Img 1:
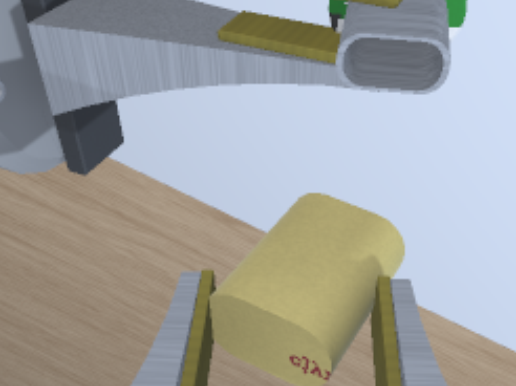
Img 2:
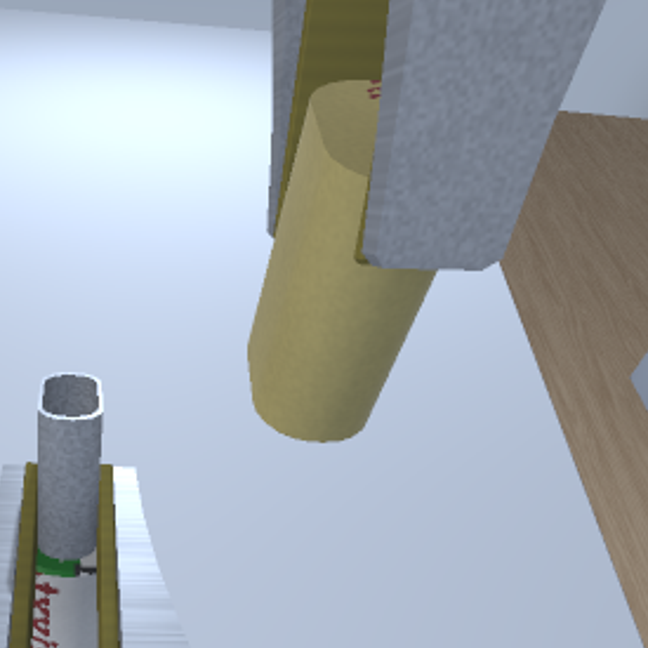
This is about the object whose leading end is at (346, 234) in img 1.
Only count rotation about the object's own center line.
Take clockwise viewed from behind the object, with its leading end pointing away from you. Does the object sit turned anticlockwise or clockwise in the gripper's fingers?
clockwise
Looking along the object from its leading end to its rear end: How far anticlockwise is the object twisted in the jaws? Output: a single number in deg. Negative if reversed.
4
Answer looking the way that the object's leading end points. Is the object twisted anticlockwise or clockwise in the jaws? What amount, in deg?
clockwise, 4°
